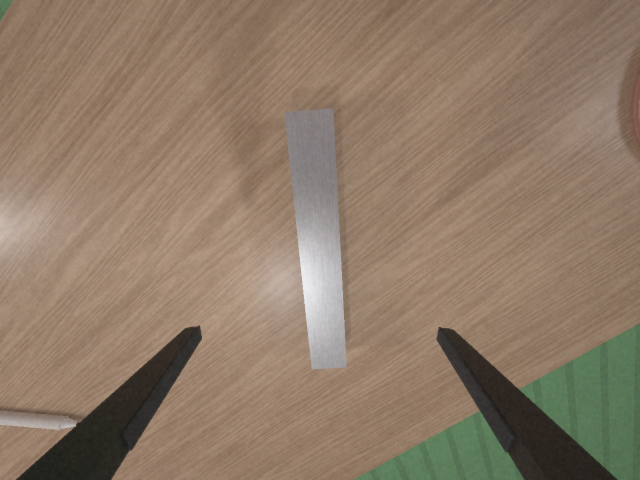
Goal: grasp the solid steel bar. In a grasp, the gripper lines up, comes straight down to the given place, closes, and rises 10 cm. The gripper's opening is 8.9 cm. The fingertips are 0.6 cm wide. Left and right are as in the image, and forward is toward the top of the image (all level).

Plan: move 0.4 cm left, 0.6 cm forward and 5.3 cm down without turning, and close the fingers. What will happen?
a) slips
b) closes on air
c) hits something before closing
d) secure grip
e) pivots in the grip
d

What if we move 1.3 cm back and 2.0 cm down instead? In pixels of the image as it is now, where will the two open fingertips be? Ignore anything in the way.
(223, 327) and (415, 328)
